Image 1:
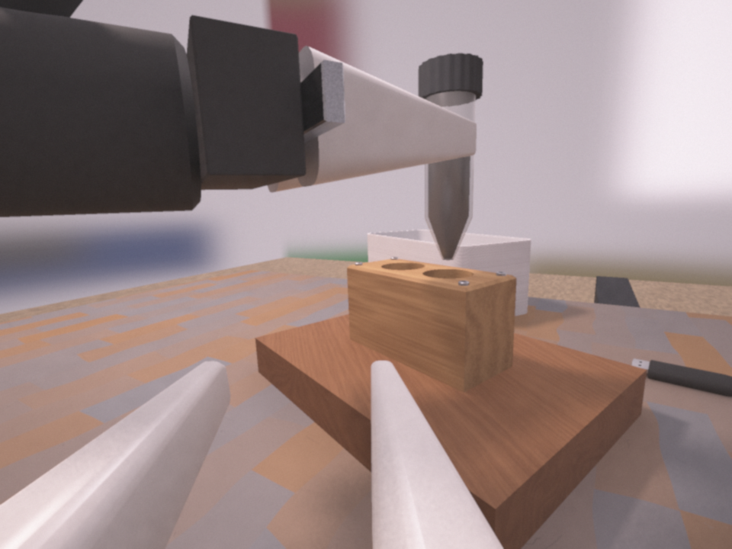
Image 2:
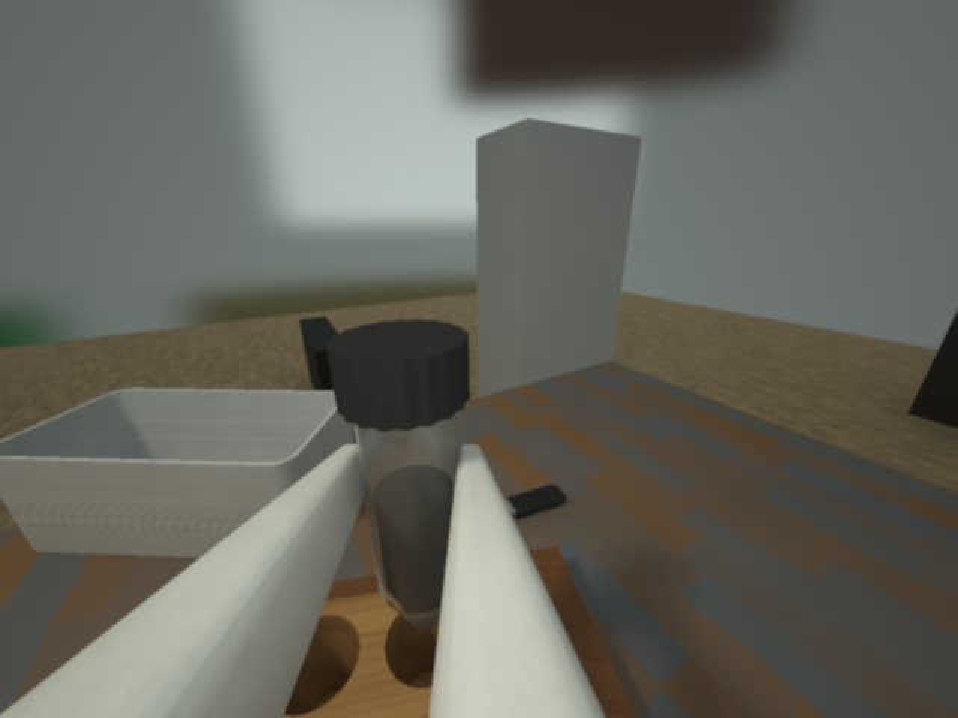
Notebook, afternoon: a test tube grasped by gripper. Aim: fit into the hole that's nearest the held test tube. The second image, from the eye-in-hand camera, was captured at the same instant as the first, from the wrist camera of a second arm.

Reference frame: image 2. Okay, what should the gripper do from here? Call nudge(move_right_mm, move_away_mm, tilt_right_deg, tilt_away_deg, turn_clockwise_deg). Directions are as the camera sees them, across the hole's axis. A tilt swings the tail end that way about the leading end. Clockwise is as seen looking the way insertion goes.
nudge(0.1, 0.0, 0, 0, 0)
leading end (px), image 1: [447, 259]
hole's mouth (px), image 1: [447, 273]
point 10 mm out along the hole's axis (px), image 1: [447, 255]
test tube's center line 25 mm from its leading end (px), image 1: [448, 211]
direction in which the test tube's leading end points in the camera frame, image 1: [0.03, 0.98, 0.19]
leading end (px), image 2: [425, 621]
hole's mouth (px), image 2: [427, 637]
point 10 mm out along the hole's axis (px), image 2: [425, 617]
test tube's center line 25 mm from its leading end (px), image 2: [420, 564]
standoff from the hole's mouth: 7.7 mm
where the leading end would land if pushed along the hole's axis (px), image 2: [427, 637]
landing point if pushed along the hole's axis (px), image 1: [447, 273]
